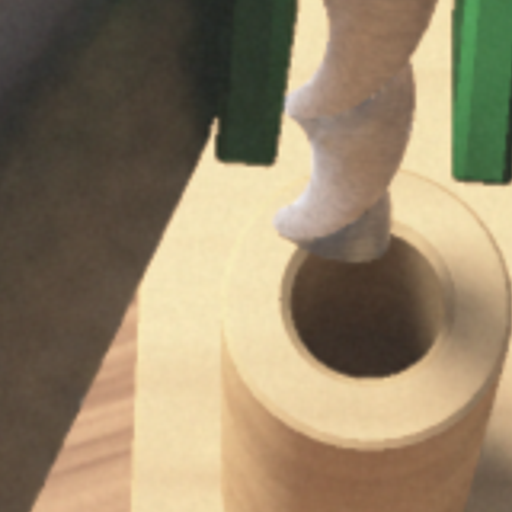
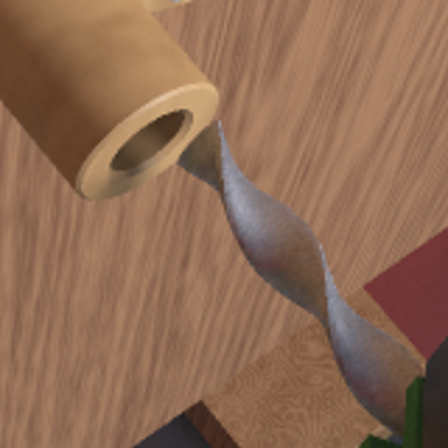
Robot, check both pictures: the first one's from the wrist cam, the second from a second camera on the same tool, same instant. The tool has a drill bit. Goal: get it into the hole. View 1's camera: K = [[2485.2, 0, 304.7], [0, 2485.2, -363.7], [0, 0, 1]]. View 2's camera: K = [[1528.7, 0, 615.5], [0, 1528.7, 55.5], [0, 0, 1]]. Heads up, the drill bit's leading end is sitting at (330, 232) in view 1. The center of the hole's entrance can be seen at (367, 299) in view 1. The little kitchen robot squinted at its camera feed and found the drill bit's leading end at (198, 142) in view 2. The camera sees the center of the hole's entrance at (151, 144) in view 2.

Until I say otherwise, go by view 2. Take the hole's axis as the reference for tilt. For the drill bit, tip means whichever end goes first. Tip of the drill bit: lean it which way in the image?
Left

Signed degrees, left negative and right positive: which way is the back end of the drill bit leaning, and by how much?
-2°

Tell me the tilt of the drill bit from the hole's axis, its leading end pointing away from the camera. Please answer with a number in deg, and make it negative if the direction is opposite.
1
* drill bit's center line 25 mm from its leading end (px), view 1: (357, 48)
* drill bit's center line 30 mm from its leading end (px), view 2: (384, 377)
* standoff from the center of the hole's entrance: 3 mm
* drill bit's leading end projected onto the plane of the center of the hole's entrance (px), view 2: (181, 122)
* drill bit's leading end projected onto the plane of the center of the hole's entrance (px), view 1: (329, 250)

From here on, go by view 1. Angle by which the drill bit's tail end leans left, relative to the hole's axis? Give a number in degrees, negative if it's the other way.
-1
